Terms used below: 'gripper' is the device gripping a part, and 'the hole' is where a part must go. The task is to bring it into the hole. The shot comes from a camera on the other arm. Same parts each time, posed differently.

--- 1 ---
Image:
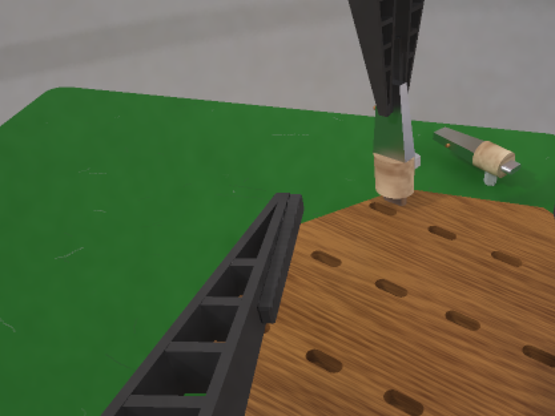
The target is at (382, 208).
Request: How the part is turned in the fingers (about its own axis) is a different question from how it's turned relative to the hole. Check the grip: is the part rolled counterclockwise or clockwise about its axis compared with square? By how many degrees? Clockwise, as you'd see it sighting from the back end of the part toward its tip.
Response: Clockwise, 5°

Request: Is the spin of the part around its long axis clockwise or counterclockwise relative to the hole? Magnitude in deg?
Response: Clockwise, 5°

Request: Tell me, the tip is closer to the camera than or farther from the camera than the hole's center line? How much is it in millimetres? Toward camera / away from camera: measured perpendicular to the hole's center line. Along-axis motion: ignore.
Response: Farther, 5.8 mm

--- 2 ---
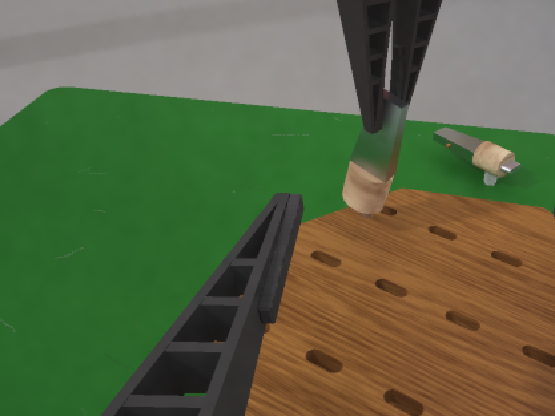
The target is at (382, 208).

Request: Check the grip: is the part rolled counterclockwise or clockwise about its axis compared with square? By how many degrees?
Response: Counterclockwise, 13°

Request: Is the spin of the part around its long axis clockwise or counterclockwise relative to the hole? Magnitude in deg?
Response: Clockwise, 1°

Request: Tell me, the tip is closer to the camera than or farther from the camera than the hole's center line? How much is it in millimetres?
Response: Closer, 16.5 mm

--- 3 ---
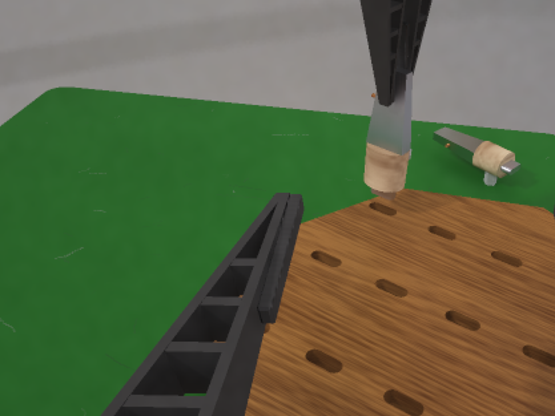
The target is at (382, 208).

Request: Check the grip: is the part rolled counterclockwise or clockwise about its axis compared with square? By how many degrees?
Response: 0°

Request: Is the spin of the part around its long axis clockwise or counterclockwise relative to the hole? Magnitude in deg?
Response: 0°

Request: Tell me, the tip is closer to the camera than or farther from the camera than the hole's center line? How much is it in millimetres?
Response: Closer, 3.1 mm

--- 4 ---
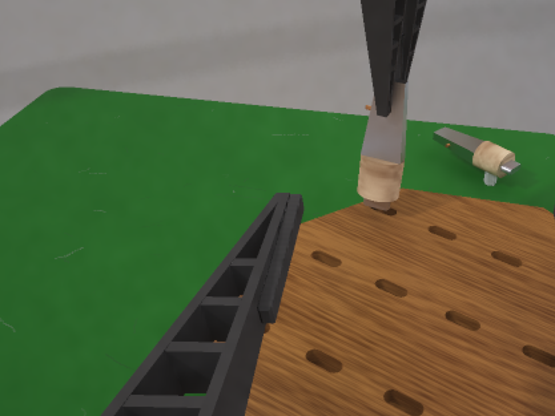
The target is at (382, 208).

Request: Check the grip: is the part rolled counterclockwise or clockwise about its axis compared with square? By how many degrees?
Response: Counterclockwise, 6°

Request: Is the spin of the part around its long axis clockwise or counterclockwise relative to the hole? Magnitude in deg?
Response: Counterclockwise, 14°

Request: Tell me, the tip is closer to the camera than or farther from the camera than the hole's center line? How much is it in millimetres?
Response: Closer, 5.5 mm

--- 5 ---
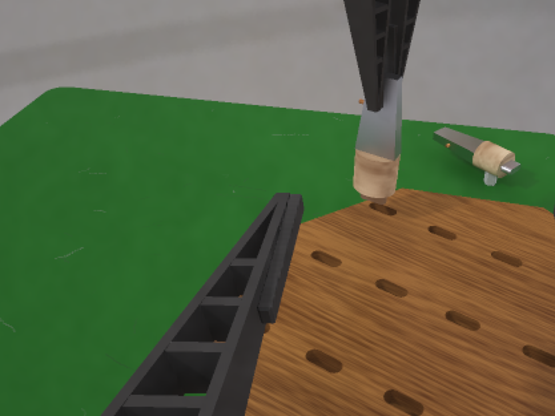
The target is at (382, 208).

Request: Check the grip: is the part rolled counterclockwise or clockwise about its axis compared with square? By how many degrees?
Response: Counterclockwise, 9°

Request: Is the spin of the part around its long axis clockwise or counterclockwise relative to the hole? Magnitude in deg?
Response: Counterclockwise, 9°

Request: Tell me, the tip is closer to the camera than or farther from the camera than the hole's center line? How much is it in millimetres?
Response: Closer, 8.8 mm

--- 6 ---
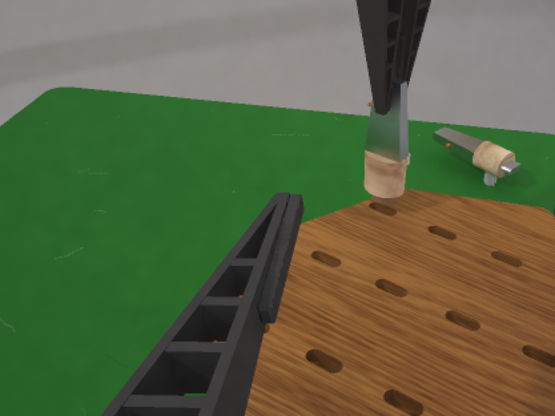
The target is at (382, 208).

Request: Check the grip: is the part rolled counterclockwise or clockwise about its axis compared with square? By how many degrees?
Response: 0°

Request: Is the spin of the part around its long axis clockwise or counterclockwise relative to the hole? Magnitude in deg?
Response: 0°

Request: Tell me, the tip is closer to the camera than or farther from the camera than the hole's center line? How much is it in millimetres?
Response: 0.0 mm

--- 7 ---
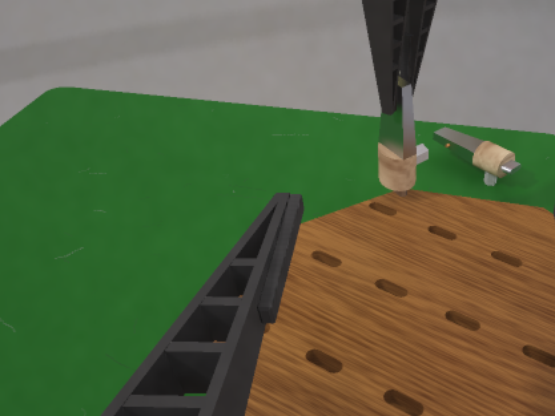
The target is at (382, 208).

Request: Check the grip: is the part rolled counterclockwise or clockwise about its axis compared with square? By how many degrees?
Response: Clockwise, 20°

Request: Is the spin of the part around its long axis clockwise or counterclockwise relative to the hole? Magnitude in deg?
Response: Clockwise, 20°

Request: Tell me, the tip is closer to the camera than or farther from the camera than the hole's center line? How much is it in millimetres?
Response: Farther, 13.2 mm

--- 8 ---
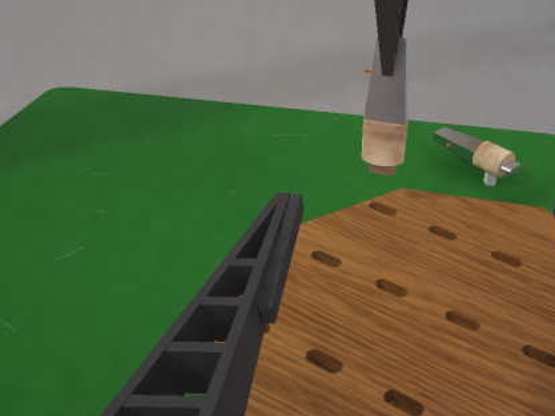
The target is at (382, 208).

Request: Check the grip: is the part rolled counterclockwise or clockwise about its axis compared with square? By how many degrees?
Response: 0°

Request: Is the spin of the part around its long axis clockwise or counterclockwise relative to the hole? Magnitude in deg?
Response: Counterclockwise, 22°

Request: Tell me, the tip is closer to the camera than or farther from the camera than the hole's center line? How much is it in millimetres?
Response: Farther, 1.0 mm
